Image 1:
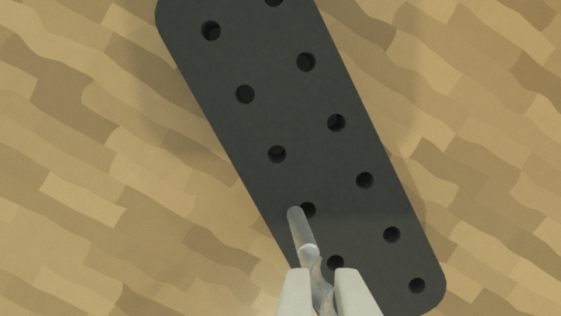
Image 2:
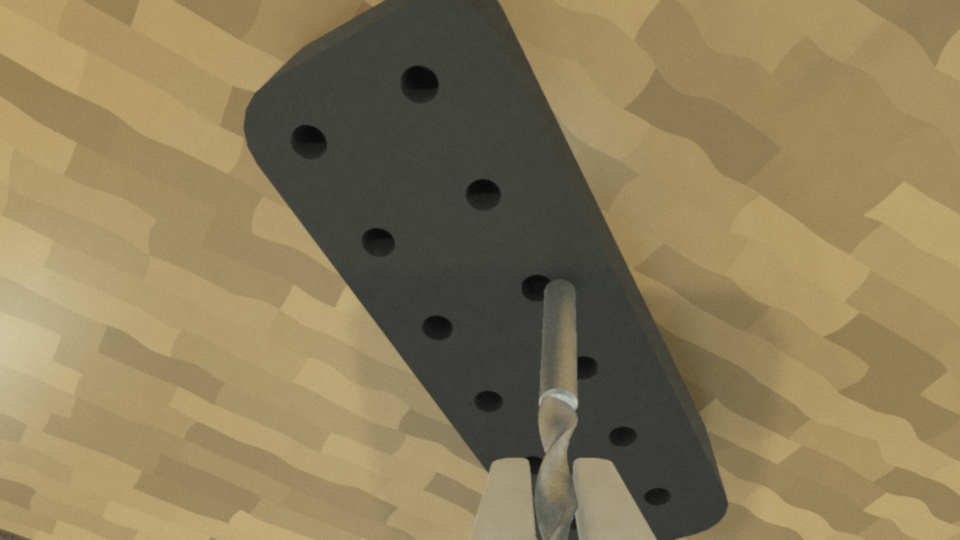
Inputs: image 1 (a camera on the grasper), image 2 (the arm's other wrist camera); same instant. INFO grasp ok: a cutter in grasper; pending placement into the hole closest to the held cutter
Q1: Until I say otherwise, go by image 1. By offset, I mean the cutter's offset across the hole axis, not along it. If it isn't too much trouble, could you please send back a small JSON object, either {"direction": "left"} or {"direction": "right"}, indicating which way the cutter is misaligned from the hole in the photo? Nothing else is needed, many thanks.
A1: {"direction": "left"}
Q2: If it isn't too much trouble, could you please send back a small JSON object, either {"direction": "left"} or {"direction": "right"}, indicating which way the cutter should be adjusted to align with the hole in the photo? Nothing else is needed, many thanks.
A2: {"direction": "right"}
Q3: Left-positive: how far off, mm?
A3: 4 mm
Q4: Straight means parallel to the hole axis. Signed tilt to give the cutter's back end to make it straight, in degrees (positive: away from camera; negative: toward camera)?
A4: -2°
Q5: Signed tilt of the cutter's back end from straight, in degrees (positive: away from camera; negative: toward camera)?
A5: +2°
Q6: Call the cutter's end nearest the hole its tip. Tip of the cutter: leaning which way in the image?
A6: Left
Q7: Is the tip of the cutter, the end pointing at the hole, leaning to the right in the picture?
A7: No
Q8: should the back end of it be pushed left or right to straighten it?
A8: left
